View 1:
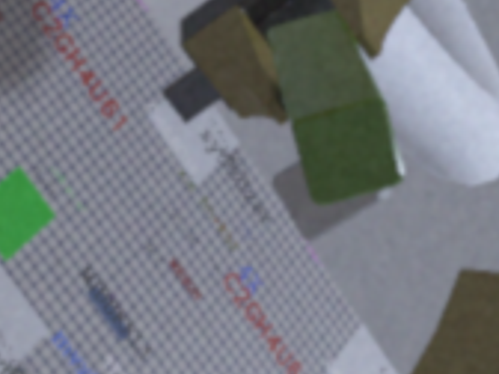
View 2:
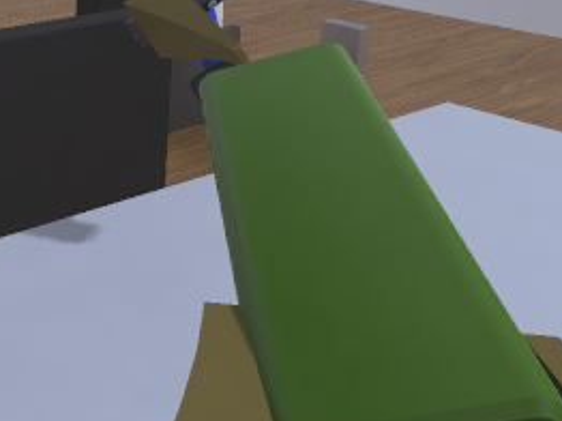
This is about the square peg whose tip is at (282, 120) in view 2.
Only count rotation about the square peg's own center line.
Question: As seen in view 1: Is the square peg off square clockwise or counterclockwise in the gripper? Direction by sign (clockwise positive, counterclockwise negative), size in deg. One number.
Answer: 21
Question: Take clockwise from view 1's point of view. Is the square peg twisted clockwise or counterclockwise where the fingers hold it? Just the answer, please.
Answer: Clockwise
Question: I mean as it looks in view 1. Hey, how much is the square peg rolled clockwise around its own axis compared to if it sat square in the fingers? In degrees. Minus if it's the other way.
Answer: 21
